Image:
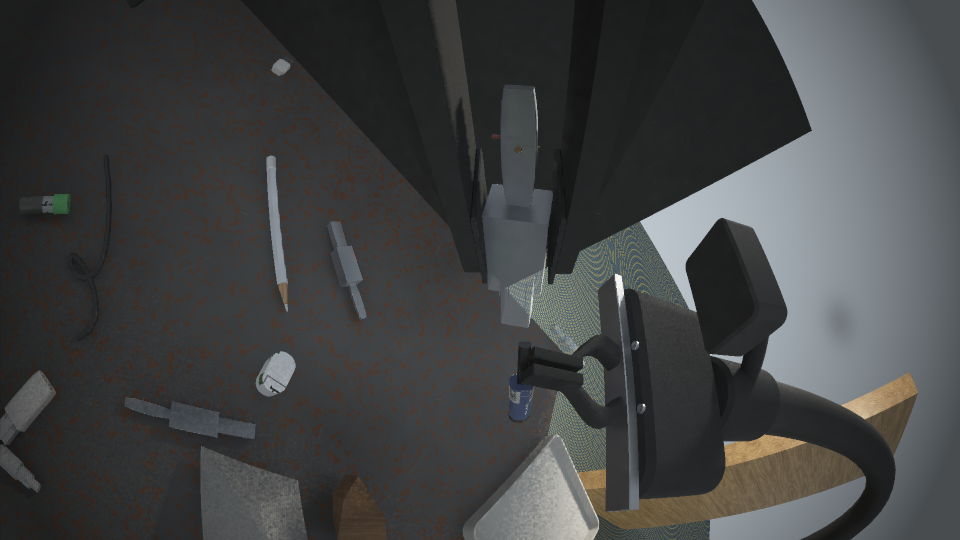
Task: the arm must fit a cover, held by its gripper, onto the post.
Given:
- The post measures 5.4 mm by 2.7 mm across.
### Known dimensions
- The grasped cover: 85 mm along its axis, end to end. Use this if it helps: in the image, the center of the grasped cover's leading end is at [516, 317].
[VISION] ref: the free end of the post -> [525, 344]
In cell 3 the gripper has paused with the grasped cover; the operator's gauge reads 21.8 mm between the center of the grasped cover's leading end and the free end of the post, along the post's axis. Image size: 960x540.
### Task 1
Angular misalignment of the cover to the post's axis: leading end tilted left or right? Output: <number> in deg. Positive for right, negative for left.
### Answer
0
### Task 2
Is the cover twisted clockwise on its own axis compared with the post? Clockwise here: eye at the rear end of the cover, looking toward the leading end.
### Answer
Yes
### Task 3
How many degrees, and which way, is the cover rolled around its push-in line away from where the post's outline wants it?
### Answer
9° clockwise.
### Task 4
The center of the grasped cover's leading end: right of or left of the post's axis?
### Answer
Left
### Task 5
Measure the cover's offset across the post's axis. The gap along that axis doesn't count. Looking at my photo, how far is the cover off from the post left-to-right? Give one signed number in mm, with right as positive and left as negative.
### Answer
-3.8 mm
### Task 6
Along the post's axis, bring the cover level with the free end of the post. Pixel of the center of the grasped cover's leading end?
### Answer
[515, 344]
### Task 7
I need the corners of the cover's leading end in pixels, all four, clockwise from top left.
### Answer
[504, 306], [531, 310], [528, 328], [500, 323]
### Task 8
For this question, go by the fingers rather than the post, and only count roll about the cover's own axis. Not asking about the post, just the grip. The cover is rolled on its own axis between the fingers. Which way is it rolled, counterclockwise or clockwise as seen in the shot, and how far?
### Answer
Clockwise, 9°
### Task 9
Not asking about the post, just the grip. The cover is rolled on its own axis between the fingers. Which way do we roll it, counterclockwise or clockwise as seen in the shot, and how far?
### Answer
Counterclockwise, 9°
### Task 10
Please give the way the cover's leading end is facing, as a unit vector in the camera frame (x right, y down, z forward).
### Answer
[0.07, 0.59, 0.80]
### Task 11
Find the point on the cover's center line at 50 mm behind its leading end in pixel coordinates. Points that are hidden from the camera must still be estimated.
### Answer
[518, 218]
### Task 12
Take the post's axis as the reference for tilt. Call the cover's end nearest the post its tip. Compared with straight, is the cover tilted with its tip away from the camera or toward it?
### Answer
It's tilted with its tip away from the camera.
